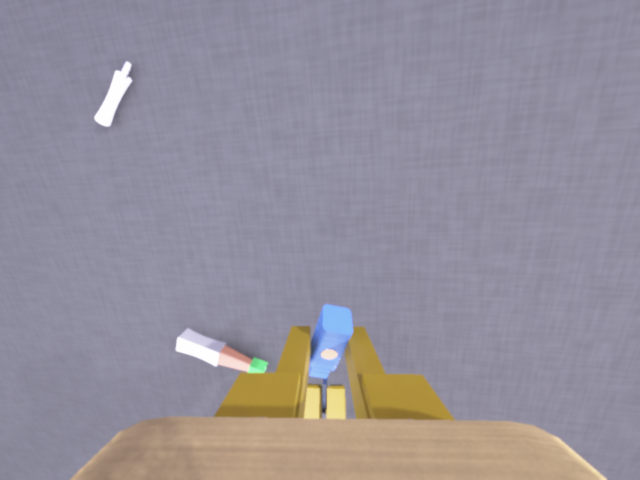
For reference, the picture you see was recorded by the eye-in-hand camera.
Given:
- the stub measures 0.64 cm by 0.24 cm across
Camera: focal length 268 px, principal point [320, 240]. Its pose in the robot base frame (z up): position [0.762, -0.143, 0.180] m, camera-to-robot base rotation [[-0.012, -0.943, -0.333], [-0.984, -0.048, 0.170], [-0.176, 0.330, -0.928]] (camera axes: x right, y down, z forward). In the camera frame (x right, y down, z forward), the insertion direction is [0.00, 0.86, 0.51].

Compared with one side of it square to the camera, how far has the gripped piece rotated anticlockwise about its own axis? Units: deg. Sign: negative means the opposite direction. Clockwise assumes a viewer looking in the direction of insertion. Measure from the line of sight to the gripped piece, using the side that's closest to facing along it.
19
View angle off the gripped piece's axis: 34°
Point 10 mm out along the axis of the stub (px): [325, 369]
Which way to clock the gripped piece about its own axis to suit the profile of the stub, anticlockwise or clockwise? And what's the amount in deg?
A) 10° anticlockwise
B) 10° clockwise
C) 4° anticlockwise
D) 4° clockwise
B
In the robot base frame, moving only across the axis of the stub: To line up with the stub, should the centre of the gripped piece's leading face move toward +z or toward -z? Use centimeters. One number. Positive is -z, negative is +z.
0.1
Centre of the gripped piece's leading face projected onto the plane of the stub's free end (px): [318, 379]
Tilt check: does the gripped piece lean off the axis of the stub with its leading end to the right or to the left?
Left
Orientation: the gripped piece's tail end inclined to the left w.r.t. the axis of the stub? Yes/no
No
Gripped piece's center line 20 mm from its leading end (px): [326, 346]
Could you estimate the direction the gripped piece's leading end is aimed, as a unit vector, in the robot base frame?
[-0.94, 0.28, -0.19]
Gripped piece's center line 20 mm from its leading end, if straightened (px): [318, 344]
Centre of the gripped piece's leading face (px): [318, 365]
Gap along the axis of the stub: 1.4 cm
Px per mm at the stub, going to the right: 1.6
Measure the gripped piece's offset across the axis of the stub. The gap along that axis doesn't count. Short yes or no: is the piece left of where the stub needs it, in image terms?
Yes
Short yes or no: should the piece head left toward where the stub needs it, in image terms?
No
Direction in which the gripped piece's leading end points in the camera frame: [-0.23, 0.81, 0.53]
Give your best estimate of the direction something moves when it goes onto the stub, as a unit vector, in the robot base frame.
[-0.98, 0.05, -0.18]
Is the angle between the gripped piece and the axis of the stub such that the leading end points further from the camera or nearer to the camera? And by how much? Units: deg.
3° further
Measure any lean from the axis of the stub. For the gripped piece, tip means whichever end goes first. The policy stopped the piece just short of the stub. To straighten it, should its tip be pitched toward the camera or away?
Its tip should be pitched toward the camera.
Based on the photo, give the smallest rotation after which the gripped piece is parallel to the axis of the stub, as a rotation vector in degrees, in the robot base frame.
[-3, 1, 13]
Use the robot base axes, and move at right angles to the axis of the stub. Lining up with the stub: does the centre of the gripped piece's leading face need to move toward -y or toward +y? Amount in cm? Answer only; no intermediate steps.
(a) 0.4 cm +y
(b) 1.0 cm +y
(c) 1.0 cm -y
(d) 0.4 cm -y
d
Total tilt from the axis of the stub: 14°
